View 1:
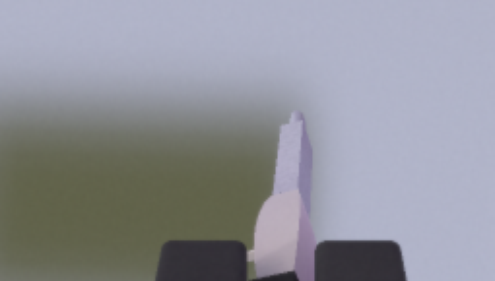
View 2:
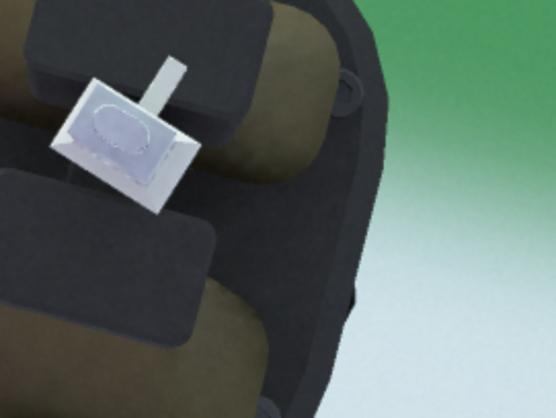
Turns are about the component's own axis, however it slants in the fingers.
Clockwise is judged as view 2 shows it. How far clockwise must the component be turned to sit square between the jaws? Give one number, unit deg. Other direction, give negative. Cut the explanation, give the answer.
-18

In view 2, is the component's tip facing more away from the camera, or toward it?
Toward
